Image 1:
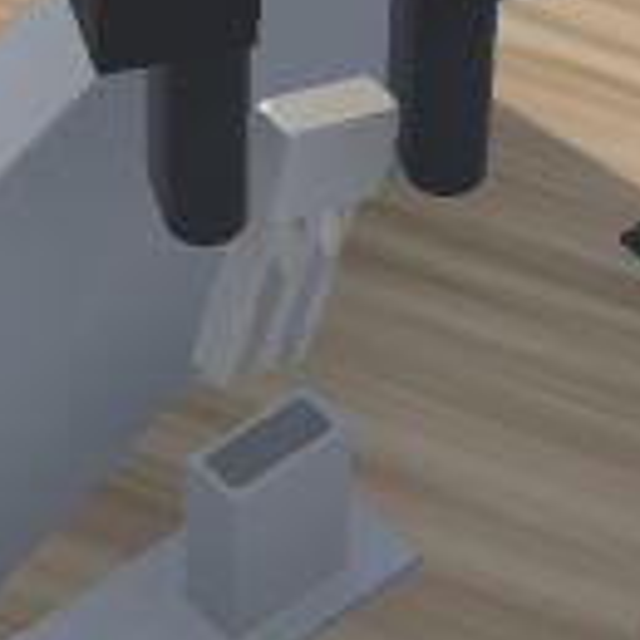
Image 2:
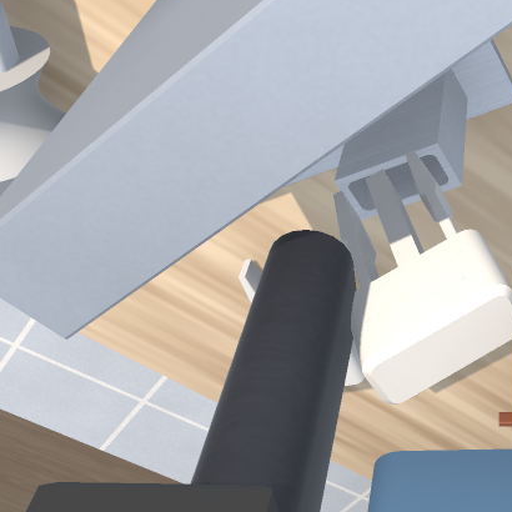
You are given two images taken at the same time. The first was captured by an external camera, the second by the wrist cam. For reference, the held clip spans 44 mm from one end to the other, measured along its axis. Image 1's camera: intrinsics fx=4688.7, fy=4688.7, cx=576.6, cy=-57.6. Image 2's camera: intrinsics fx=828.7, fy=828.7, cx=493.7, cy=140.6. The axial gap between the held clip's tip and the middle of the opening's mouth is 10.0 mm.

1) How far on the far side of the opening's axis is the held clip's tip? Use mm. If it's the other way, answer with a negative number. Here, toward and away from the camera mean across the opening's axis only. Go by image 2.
-6.6

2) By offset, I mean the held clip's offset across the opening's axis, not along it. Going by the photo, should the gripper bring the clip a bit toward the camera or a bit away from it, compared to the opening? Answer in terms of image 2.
A bit away from the camera, 6.6 mm.

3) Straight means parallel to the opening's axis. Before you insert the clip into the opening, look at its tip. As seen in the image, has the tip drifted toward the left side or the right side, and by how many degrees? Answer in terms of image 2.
The left side, 16.2 degrees

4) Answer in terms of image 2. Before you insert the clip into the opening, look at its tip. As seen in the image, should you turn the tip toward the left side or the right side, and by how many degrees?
The right side, 16.2 degrees

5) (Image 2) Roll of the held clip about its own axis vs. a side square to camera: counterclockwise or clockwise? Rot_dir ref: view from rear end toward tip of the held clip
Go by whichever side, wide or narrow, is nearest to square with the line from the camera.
Counterclockwise

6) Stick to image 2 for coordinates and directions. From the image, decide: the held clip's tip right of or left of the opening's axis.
Left

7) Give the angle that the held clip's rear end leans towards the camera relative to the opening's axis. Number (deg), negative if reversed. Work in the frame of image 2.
12.1

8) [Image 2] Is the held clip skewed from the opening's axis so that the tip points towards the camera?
No

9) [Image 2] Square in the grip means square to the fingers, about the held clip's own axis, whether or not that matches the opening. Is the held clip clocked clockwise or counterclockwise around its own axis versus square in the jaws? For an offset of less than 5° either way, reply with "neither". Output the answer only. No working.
Counterclockwise
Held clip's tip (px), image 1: [246, 361]
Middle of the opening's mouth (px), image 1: [268, 443]
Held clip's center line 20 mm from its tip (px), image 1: [285, 246]
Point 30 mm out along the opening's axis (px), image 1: [271, 298]
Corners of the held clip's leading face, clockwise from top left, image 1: [189, 359], [272, 335], [302, 362], [219, 387]
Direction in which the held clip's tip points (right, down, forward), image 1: [-0.30, 0.83, 0.46]
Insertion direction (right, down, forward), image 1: [-0.06, 0.72, 0.69]
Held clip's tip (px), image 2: [382, 186]
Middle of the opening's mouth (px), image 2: [398, 183]
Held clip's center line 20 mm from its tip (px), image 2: [407, 248]
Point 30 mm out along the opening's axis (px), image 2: [378, 299]
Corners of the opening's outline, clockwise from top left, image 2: [345, 184], [433, 152], [451, 182], [364, 212]
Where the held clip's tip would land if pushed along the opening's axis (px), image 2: [388, 152]
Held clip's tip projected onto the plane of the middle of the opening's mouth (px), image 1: [245, 408]

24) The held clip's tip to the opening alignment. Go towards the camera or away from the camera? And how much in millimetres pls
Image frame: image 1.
6.3 mm towards

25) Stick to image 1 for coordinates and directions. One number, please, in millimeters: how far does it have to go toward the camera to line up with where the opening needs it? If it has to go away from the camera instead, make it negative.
+6.3 mm
